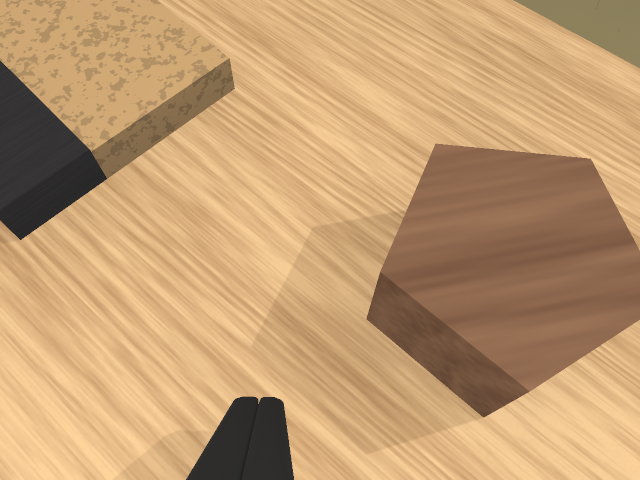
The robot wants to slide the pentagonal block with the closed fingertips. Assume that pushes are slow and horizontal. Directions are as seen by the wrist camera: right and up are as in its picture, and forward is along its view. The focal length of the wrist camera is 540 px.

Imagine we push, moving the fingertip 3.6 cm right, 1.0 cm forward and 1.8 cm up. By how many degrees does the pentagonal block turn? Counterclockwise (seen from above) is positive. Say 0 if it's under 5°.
0

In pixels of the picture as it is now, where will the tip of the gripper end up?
(433, 306)

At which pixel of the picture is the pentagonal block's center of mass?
(497, 273)

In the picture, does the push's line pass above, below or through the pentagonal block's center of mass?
Through it
